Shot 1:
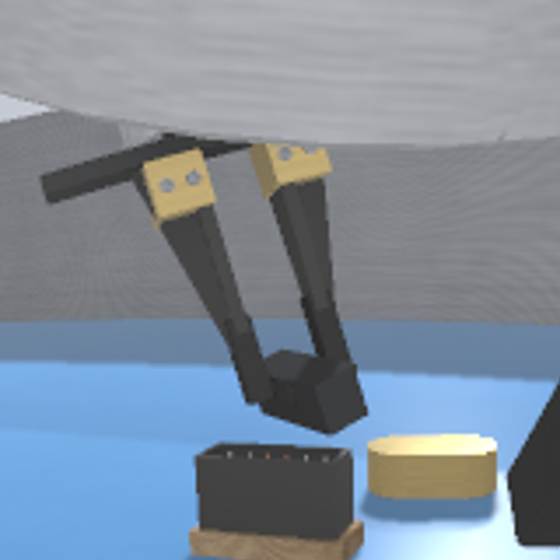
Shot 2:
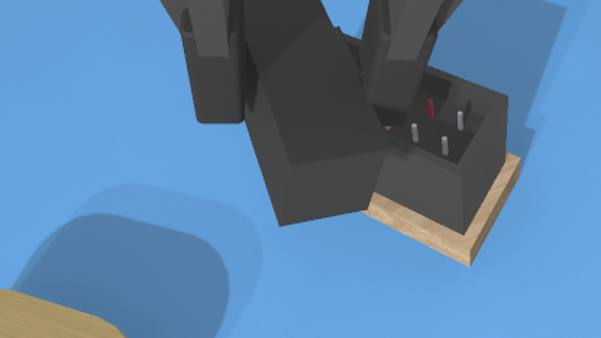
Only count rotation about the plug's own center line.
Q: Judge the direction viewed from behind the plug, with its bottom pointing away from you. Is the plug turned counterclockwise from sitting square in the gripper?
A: Yes

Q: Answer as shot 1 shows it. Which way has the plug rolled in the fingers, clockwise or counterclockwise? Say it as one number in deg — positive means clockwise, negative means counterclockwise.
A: -16

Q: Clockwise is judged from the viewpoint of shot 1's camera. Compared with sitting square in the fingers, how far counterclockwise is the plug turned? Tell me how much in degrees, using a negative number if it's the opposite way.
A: 16

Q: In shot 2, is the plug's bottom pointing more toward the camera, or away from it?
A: Away

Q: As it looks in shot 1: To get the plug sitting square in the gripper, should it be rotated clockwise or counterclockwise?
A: Clockwise
